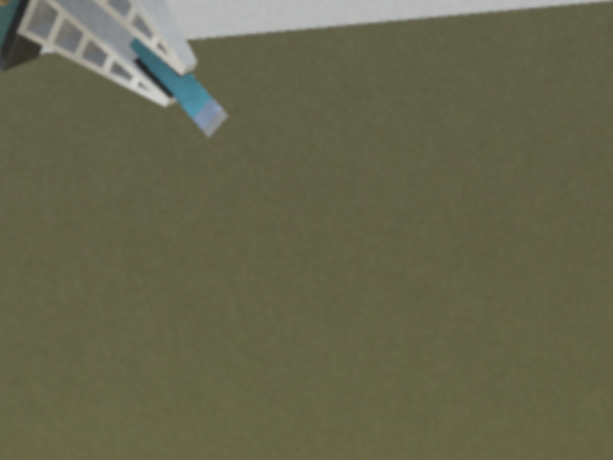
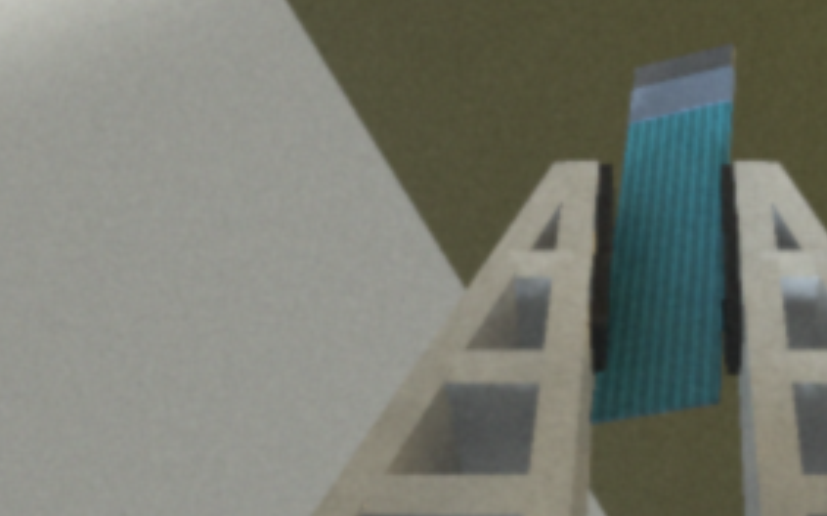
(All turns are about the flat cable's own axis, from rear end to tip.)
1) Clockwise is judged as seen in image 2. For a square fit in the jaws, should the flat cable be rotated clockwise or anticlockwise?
clockwise
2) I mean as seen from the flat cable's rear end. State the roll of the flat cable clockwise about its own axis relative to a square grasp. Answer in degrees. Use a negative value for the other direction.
-20
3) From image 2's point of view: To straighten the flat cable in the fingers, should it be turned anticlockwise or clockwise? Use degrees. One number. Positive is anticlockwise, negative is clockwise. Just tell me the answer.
-20
